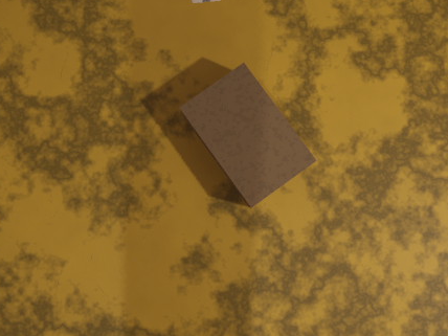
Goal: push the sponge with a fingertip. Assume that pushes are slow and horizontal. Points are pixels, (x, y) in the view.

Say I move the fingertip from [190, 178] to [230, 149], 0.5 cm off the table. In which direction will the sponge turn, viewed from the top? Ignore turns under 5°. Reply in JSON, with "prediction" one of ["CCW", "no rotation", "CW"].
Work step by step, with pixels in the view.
In the view, it goes mostly right.
The center of mass is at [246, 136].
The push's line passes through the center of mass.
Pushing right, through the center of mass, slides it with almost no turn.
Answer: {"prediction": "no rotation"}
